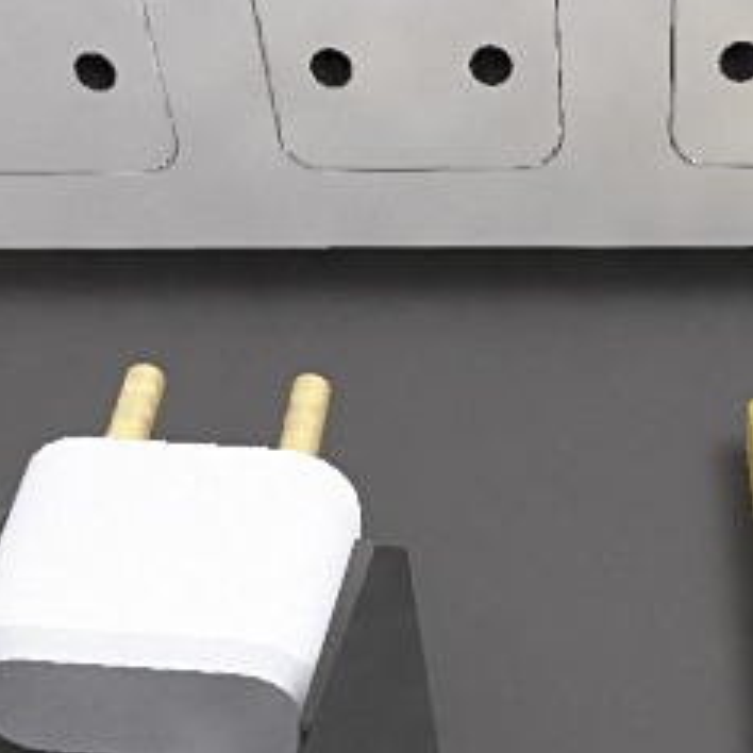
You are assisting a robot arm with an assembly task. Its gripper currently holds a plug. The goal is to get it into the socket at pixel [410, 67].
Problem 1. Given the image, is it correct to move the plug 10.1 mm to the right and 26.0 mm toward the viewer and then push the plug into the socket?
Not yet. Twist the plug 5° anticlockwise, as seen from its tail end. Then make that move, and push it straight in.
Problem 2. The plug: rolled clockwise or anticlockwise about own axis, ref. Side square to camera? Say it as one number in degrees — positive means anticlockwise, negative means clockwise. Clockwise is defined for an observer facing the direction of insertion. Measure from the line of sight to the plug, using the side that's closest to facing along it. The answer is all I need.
+17
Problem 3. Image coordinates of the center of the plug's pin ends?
x=229, y=381
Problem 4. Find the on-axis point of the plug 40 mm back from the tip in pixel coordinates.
x=157, y=648
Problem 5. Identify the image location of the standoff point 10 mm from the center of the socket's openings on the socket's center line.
x=399, y=112
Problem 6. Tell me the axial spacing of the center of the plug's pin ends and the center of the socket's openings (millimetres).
32.8 mm
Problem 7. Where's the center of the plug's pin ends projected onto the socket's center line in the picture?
x=370, y=230
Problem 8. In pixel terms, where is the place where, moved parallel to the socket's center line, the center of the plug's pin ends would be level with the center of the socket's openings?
x=281, y=215
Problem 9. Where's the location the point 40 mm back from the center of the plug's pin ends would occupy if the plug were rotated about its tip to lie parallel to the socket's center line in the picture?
x=145, y=648
